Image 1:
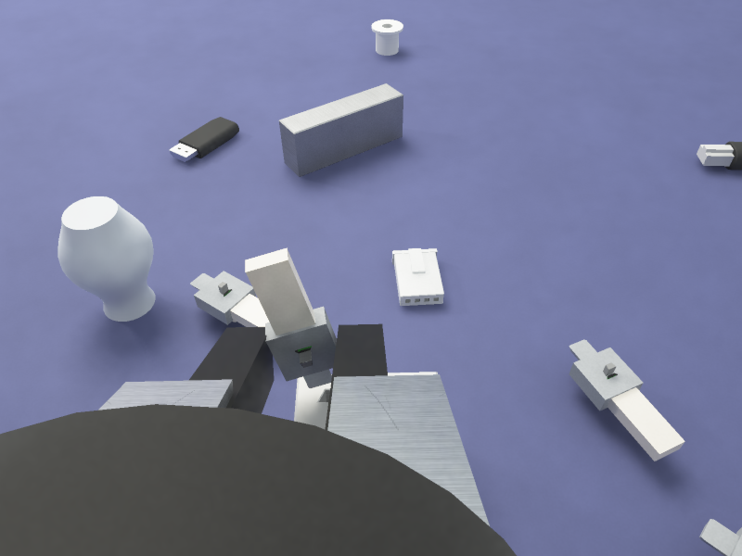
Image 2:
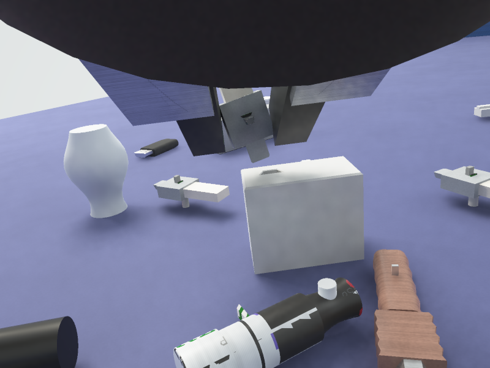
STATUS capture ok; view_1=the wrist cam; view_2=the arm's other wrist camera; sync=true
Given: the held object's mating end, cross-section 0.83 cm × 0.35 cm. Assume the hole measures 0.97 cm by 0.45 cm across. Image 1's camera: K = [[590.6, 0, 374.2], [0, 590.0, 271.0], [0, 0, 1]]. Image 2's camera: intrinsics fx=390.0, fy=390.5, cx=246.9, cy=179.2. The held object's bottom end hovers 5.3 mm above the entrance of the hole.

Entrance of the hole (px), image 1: (334, 395)
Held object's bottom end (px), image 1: (321, 381)
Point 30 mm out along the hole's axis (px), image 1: (328, 335)
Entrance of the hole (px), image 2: (270, 171)
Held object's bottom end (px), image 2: (260, 159)
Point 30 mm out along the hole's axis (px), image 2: (263, 99)
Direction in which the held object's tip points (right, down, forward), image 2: [0.33, 0.91, 0.27]
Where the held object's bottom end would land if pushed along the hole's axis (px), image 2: (261, 171)
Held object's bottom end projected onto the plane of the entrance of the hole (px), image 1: (322, 391)
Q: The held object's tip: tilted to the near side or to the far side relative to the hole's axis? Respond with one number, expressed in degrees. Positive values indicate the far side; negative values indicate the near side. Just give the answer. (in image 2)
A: -3
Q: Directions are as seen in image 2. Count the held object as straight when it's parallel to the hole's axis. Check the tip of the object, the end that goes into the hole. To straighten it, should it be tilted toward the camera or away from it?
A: Away from it
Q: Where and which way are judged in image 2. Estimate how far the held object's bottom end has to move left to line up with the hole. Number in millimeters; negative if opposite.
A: -4
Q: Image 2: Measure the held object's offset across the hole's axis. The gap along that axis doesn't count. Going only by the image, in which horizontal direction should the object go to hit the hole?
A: Rightward
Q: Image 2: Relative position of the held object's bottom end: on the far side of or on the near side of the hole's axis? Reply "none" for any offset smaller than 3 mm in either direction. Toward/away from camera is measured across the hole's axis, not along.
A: none
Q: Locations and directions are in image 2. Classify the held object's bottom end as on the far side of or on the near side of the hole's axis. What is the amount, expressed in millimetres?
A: Far side, 1 mm
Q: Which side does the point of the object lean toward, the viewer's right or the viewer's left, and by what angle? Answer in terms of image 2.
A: The viewer's right, 13°
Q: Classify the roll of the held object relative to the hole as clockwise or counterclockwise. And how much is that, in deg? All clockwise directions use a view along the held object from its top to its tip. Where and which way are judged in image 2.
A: Counterclockwise, 9°
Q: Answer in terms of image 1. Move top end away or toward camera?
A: toward
